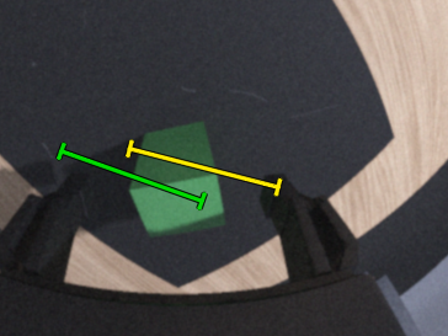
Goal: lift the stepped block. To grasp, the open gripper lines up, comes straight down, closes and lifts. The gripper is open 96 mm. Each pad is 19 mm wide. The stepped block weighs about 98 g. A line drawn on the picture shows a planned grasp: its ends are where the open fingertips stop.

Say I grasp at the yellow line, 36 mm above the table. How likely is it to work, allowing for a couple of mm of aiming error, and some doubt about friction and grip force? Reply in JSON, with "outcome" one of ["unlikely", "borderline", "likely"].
{"outcome": "likely"}
